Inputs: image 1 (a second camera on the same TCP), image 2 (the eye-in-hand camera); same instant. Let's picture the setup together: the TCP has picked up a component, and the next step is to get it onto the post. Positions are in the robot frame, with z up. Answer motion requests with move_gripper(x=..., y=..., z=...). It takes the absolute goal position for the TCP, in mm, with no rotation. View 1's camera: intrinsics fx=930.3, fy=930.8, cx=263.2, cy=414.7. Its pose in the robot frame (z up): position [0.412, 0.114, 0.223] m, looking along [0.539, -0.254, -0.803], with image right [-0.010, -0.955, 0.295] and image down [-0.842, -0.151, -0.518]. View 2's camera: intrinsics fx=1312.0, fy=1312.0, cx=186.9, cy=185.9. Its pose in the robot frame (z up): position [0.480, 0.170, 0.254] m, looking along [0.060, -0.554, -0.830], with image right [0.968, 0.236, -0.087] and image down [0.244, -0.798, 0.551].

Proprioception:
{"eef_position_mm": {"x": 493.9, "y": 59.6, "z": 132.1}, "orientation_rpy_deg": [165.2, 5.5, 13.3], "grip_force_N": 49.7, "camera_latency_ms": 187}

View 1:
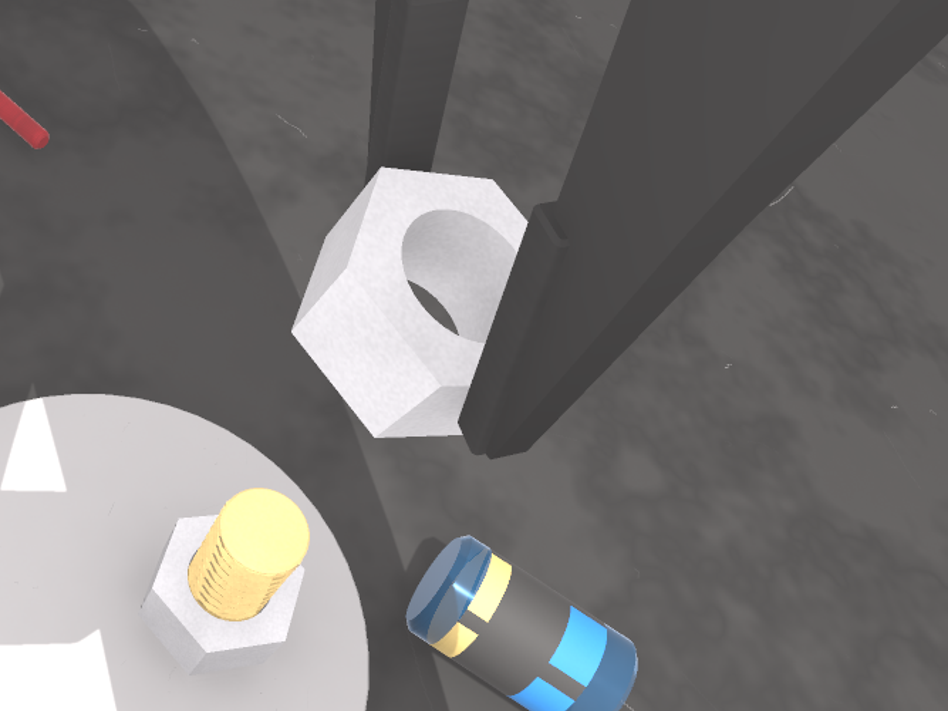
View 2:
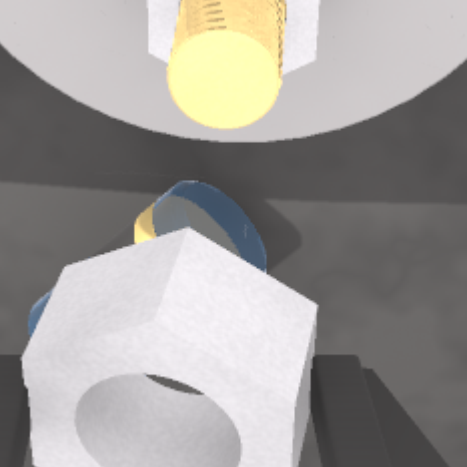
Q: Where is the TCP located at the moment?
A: {"x": 493.9, "y": 59.6, "z": 132.1}
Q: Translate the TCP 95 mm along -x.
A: move_gripper(x=398.9, y=59.6, z=132.1)
